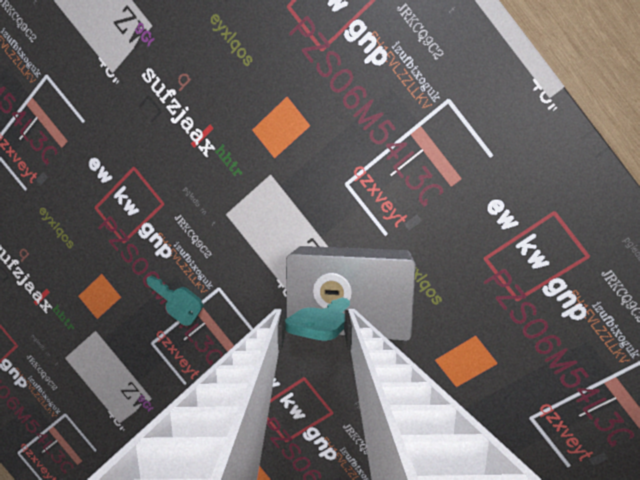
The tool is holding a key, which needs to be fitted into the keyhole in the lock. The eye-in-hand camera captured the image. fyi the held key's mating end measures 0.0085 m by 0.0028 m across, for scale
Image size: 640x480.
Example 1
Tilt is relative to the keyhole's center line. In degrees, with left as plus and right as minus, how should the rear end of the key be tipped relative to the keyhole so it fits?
-15°

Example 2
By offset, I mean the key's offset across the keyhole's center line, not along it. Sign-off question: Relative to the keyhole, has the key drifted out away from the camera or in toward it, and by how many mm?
In toward the camera, 3.3 mm

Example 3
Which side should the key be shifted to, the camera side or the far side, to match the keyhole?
The far side, 3.3 mm.
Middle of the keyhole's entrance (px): (331, 292)
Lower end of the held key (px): (344, 300)
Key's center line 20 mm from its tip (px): (329, 311)
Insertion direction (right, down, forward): [0.17, -0.17, 0.97]
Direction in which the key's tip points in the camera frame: [0.41, -0.11, 0.90]
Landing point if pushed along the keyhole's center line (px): (346, 292)
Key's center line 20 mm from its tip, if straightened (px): (340, 314)
